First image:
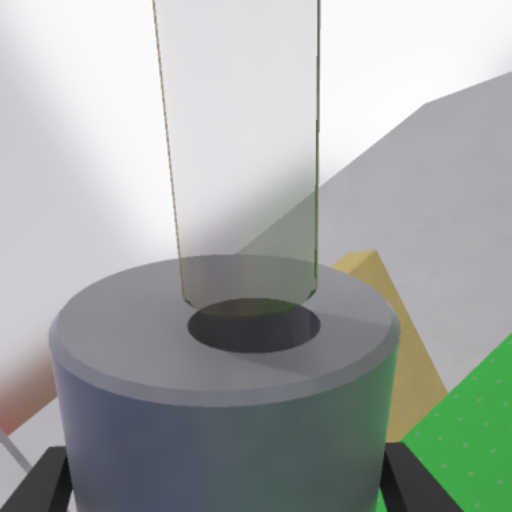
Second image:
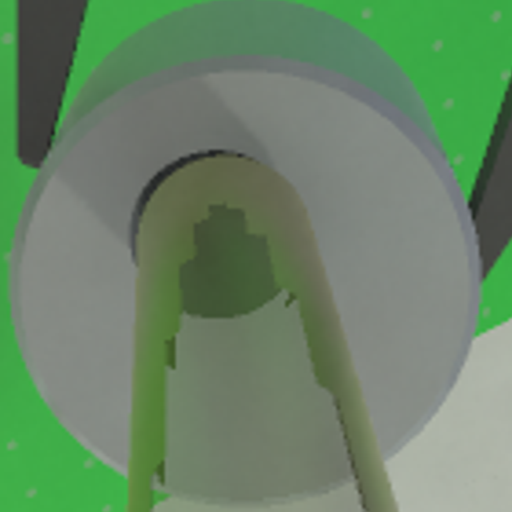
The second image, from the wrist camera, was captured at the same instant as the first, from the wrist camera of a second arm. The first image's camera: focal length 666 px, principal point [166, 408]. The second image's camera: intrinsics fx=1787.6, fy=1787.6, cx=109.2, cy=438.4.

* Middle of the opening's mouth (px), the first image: [253, 323]
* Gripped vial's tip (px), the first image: [249, 292]
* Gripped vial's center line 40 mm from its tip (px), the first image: [237, 41]
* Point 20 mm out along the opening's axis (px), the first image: [254, 216]
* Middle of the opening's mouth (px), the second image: [215, 236]
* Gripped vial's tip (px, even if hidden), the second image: [224, 239]
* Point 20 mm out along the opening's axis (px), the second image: [212, 276]
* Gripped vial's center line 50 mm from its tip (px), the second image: [239, 358]
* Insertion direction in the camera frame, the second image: [0.08, -0.37, 0.92]
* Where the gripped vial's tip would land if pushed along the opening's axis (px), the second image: [225, 226]
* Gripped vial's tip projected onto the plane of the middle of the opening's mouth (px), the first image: [248, 327]
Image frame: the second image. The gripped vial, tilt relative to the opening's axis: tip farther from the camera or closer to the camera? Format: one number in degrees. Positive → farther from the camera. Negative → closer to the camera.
0
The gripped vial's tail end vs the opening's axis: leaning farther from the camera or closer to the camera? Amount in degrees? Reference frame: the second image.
0°
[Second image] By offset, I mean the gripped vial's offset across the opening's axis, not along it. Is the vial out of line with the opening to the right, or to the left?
right
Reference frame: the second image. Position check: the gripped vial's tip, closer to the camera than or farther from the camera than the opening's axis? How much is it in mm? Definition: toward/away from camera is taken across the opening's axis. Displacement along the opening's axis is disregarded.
Closer, 1.5 mm
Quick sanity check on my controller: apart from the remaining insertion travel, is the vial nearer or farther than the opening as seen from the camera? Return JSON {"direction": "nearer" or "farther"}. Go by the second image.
{"direction": "nearer"}
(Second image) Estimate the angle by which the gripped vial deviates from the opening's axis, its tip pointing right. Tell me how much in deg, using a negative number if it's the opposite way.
-3
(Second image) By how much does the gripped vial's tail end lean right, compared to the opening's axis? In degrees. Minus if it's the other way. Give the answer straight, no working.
+3
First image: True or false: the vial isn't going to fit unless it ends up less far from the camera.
False
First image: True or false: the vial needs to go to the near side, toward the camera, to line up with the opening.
False
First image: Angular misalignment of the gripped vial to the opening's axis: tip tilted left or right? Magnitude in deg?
Right, 3°
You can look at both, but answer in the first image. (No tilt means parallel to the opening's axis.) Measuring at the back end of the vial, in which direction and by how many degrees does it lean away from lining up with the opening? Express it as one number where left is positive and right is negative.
+3°
